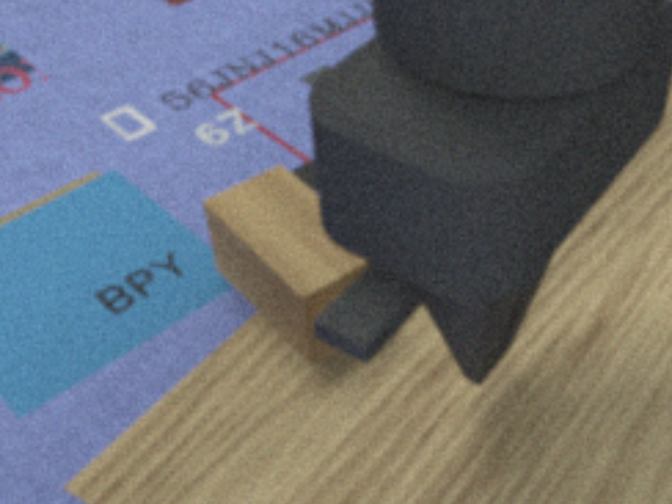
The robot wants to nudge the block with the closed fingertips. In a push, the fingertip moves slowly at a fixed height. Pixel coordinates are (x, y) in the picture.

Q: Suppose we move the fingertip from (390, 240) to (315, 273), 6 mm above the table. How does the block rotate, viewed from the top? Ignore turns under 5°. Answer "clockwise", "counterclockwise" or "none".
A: none

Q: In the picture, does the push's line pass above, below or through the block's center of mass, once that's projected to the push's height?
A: Through it

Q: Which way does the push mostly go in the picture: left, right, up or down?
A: left
